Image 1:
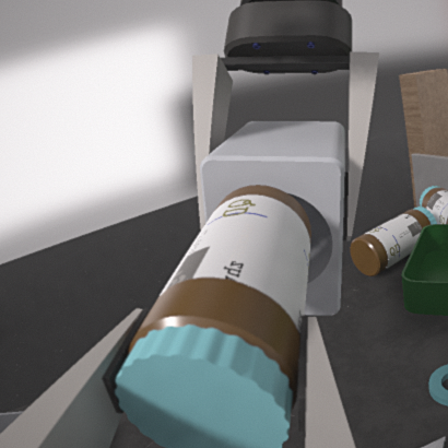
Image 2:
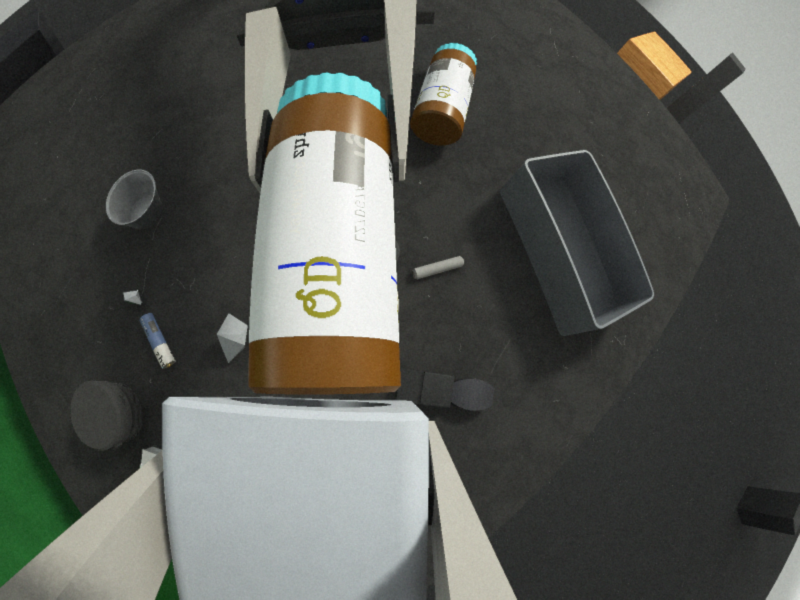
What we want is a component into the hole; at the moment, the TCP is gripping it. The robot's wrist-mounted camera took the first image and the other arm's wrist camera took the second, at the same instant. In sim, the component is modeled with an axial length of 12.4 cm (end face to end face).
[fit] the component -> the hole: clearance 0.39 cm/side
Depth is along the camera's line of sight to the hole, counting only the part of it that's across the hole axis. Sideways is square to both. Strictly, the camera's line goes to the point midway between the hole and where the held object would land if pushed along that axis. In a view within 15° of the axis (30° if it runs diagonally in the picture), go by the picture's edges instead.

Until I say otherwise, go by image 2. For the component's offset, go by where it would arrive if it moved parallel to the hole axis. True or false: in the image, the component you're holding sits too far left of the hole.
False
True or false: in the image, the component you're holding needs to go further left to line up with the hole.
True
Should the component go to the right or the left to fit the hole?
It should go to the left.
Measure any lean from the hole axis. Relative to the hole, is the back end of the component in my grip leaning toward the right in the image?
No
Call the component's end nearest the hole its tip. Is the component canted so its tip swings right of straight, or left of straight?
Right
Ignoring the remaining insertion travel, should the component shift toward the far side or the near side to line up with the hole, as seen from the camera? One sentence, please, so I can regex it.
It should shift toward the far side.
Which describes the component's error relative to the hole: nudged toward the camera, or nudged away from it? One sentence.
It's nudged toward the camera.
